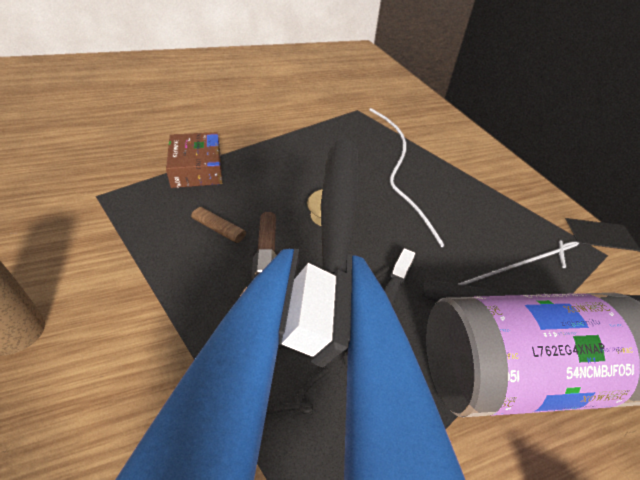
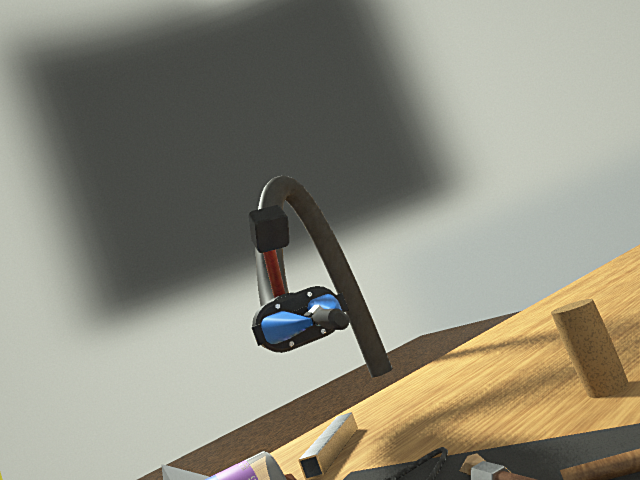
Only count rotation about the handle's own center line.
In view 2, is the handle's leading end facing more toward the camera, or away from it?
toward
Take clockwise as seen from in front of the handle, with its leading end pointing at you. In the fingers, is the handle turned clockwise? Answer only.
no
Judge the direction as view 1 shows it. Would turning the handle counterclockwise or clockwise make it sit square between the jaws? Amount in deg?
counterclockwise, 26.9°
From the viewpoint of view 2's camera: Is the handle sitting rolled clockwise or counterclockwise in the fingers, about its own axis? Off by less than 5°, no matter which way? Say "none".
counterclockwise
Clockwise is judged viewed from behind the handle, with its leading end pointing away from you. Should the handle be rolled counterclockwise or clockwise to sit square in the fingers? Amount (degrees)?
counterclockwise, 26.9°
